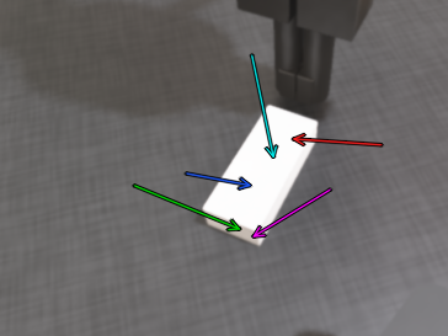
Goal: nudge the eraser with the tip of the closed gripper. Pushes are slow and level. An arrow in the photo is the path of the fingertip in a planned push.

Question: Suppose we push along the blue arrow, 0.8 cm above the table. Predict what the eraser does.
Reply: It slides, and turns counterclockwise by about 35° (seen from above).
